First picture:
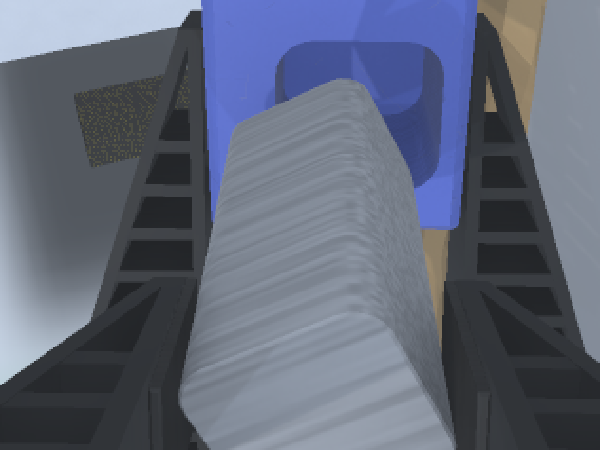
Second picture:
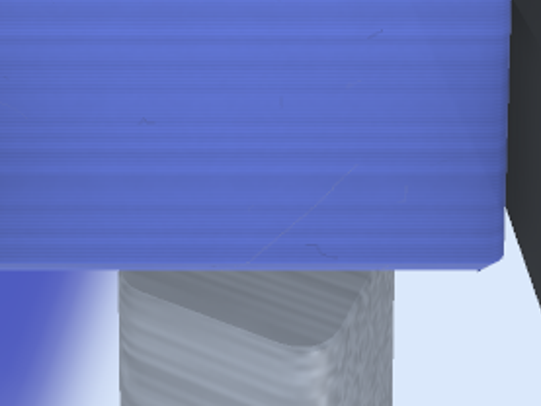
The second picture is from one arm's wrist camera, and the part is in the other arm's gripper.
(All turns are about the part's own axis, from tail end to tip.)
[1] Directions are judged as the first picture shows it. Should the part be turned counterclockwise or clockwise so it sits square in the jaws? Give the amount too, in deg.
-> clockwise, 27°
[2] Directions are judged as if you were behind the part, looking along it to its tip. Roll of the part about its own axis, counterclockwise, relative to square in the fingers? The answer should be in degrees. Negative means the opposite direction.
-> +27
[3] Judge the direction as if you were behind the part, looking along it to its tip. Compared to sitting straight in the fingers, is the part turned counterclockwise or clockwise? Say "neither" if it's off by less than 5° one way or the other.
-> counterclockwise
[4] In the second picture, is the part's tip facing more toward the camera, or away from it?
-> toward
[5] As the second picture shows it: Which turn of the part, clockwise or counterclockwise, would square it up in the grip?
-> counterclockwise
